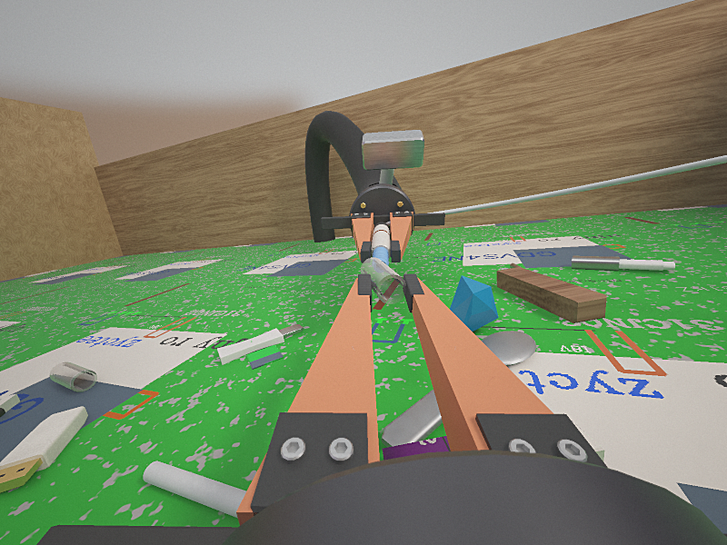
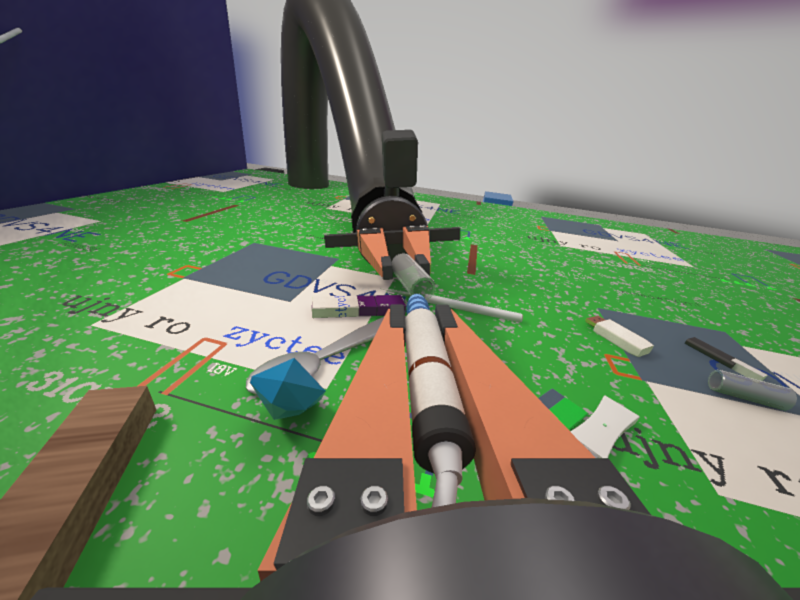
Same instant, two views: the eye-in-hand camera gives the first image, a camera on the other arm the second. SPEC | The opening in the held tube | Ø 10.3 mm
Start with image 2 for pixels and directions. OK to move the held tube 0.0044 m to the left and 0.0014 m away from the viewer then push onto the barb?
Not yet. Tilt the held tube's tail end 14.5 deg to the right and 10.0 deg away from the viewer, pivoting on its leading end. Then make that move, and slide it straight on.
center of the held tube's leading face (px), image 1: (372, 269)
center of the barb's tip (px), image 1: (380, 266)
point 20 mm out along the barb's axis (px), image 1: (379, 281)
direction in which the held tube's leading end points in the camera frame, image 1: [-0.19, -0.26, 0.95]
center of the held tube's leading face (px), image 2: (423, 289)
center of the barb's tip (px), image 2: (416, 301)
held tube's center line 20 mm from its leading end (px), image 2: (409, 273)
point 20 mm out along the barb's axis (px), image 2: (414, 287)
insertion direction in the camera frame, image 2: [0.00, 0.37, -0.93]
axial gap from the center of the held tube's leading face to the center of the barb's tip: 0.0099 m
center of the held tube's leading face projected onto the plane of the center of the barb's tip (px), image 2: (425, 297)
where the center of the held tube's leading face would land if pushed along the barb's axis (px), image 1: (373, 262)
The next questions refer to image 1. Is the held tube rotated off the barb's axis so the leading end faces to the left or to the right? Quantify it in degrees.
15.8 deg left
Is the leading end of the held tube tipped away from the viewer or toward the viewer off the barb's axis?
away
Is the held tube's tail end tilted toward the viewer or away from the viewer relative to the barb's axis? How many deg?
7.8 deg toward
